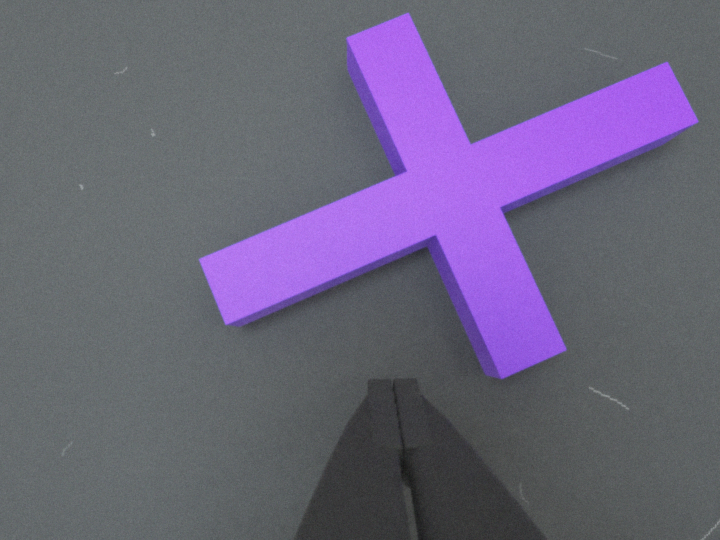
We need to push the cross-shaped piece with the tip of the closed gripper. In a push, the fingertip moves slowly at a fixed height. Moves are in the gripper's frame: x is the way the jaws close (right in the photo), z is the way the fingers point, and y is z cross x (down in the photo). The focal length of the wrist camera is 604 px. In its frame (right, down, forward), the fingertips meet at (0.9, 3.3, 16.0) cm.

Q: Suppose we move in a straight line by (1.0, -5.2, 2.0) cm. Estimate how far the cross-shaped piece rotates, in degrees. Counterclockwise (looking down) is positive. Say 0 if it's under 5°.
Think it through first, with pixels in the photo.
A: The push goes from (392, 395) to (424, 188).
In the photo, it goes mostly up.
The center of mass is at (447, 197). Projected to the push's height, it's at (450, 193).
The push's line passes left of the center of mass.
Pushing up, left of the center of mass, turns it clockwise.
Answer: -11

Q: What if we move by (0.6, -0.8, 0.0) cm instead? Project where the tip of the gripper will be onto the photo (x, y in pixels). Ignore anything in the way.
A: (413, 366)

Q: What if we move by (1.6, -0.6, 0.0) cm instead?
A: (452, 373)
